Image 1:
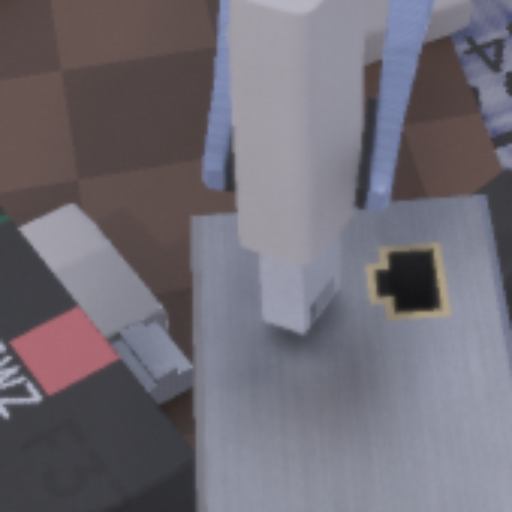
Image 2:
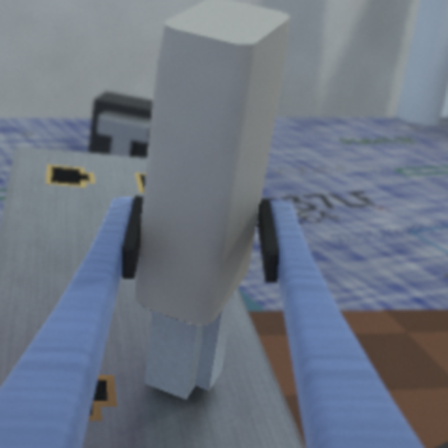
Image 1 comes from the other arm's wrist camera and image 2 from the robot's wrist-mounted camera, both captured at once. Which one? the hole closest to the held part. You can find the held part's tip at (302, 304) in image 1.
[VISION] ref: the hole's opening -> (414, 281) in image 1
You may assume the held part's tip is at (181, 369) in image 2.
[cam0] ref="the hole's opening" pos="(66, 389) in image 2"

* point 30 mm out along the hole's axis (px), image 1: (414, 135)
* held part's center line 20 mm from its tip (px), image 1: (300, 195)
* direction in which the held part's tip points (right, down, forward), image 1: [-0.05, 0.72, 0.69]
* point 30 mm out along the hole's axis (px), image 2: (89, 189)
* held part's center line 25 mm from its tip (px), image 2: (201, 224)
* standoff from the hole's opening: 2 mm
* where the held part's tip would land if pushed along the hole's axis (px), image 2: (179, 377)
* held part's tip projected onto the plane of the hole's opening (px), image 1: (302, 311)
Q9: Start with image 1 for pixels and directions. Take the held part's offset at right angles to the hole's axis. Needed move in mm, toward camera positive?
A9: -5 mm
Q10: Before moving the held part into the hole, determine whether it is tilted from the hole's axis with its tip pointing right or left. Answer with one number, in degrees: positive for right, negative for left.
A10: -2.7
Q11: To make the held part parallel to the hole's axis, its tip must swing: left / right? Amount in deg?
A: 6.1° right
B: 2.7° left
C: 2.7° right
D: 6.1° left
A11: C
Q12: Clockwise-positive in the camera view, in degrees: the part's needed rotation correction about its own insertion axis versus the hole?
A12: -30.7°
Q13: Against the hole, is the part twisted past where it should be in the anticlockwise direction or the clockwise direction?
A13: clockwise
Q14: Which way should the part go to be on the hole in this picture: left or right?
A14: right
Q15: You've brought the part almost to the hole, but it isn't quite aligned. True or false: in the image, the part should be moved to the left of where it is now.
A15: False
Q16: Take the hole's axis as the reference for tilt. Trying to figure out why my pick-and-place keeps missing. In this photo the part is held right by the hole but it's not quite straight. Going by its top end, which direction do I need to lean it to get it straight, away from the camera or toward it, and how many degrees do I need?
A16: Toward the camera, 8.7°
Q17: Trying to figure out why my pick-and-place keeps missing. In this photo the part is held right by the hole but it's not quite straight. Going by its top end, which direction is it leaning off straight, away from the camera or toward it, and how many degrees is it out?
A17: Away from the camera, 8.7°
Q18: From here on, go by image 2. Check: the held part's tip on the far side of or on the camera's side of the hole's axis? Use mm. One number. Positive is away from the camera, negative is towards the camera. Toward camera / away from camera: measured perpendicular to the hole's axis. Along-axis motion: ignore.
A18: 6
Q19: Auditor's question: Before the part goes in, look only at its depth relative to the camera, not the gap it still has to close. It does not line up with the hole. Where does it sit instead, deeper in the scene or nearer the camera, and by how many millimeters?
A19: Deeper in the scene, 6 mm
